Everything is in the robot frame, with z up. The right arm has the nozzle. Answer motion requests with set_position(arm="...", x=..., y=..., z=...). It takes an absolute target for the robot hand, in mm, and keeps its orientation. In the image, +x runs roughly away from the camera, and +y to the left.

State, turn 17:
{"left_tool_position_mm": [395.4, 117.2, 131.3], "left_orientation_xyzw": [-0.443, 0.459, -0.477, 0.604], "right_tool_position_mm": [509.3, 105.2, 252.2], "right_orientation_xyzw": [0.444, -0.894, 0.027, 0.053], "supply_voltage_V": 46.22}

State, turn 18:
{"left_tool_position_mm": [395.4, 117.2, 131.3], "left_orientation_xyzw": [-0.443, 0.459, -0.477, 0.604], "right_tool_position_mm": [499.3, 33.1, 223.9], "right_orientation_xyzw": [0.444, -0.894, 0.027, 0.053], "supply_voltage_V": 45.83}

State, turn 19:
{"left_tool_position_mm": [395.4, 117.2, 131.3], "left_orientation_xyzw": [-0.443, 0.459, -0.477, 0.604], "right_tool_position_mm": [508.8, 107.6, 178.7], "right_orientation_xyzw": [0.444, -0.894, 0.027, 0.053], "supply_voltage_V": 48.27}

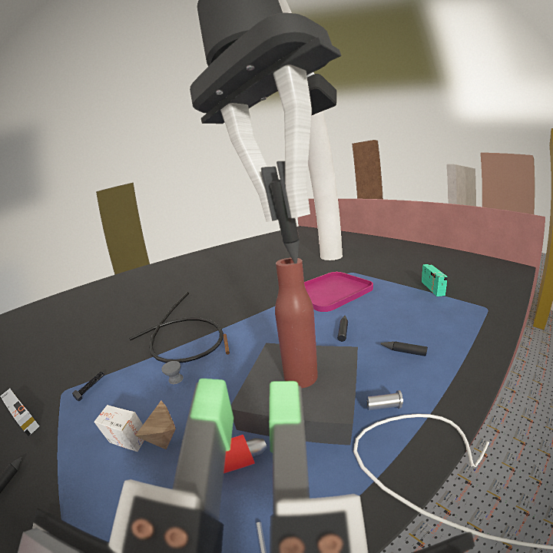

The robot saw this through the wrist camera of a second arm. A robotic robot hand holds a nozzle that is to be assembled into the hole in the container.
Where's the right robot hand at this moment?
[508.8, 107.6, 178.7]
